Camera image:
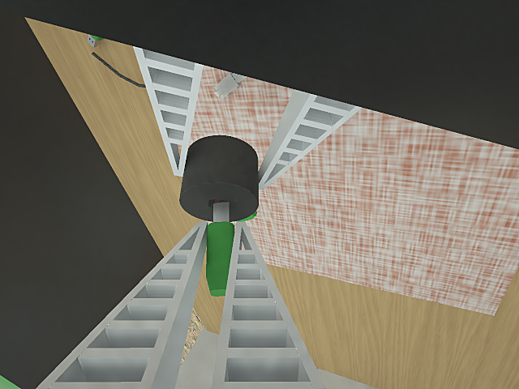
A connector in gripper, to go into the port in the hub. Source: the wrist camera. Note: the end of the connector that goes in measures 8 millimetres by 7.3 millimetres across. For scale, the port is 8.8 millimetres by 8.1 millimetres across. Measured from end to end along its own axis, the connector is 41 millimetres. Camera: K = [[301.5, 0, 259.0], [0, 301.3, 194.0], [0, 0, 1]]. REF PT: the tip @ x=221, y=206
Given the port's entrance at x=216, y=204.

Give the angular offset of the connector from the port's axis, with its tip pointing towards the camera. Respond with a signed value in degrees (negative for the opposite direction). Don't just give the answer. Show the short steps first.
If it were straight, the connector would be seen about 60° from end-on
It's seen about 59° from end-on
Its tail end leans 60 - 59 = 1° closer to the camera, so its tip points farther from the camera
Answer: -1
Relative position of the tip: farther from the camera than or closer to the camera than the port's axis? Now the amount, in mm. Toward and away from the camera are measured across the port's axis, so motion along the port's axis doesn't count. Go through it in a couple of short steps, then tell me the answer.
Tip at x=221, y=206, port at x=216, y=204
Gap along the axis ≈ 0.8 mm
Pushed straight in, it lands at x=221, y=204
Its miss has a component of 0.4 px farther from the camera
Scale that way ≈ 1.05 px/mm
Offset = 0.4 / 1.05 = 0.4 mm
Answer: Farther, 0.4 mm
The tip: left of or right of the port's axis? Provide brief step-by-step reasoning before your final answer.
Tip at x=221, y=206, port at x=216, y=204
Gap along the axis ≈ 0.8 mm
Pushed straight in, it lands at x=221, y=204
Its miss has a component of 4.7 px right
Scale that way ≈ 2.09 px/mm
Offset = 4.7 / 2.09 = 2.2 mm
Answer: Right
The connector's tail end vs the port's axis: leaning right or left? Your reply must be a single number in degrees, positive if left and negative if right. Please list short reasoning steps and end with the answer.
Tip at x=221, y=206
30 mm back along its center line: x=221, y=266
If it were straight, that would be at x=217, y=266
The difference has a component of 3.7 px right
At about 2.35 px/mm, that's 3.7 / 2.35 = 1.6 mm
Its tail end leans asin(1.6 / 30) = 3° that way, so its tip points left
Answer: -3
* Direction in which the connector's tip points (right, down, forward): [-0.07, -0.84, 0.54]
